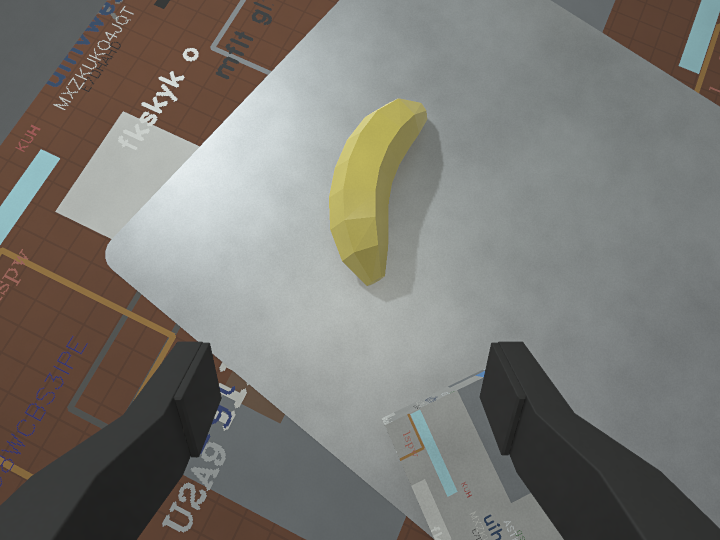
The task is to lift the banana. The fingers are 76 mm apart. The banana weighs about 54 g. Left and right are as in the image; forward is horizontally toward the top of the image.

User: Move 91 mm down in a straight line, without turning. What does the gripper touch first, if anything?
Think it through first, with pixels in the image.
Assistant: Path of the gripper's tip: [351, 370] to [351, 361]
Height above the table: 97 mm to 6 mm
After 79 mm, a finger hits the deck of cards at [451, 393].
Answer: The deck of cards
